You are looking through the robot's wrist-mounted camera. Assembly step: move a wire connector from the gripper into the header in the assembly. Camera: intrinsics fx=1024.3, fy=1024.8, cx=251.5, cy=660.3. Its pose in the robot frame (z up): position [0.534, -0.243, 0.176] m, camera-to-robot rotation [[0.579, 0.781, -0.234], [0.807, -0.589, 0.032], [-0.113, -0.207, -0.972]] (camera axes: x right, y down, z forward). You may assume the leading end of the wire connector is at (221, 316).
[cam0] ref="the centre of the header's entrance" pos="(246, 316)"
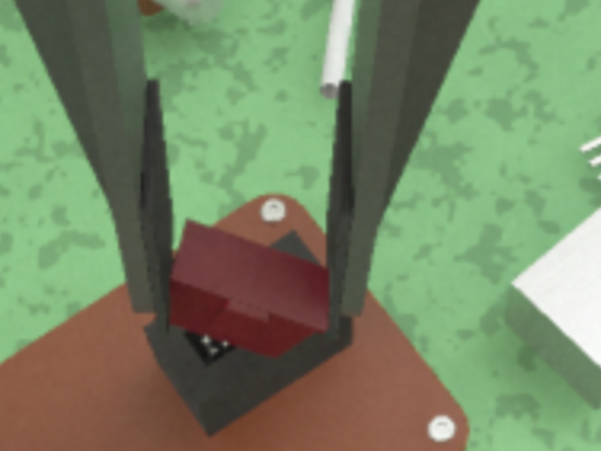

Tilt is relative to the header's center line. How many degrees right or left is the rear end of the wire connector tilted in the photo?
12.8° right.
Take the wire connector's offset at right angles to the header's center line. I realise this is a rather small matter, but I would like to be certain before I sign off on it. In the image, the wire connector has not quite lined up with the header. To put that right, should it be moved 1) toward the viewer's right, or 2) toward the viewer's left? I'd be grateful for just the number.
1
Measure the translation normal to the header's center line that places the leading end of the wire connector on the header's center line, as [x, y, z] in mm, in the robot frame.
[-0.7, 4.7, 0.0]
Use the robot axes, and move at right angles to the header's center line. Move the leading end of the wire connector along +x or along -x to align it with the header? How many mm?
-x, 0.7 mm
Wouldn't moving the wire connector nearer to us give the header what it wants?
No
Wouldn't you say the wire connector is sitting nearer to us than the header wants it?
Yes
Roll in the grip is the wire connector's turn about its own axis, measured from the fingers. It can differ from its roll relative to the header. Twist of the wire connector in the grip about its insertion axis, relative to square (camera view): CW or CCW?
CW
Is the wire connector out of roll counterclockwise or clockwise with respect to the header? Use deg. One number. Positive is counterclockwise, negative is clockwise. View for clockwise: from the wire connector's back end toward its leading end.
-47.8
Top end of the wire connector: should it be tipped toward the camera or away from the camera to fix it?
away
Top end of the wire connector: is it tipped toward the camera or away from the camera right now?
toward
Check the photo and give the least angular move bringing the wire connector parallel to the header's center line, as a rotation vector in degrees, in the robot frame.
[3, -27, 0]
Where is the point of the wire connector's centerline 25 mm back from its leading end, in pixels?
(252, 282)
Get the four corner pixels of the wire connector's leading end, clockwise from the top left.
(165, 272), (286, 313), (274, 359), (153, 319)
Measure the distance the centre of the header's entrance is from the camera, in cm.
18.0 cm
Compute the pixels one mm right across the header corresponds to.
6.0
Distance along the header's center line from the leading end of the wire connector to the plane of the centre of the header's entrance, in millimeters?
6.1 mm
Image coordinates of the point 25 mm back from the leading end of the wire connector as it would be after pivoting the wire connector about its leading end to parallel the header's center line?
(195, 218)
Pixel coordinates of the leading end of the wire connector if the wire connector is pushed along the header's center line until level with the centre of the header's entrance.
(226, 335)
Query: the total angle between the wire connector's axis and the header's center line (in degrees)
27.0 degrees
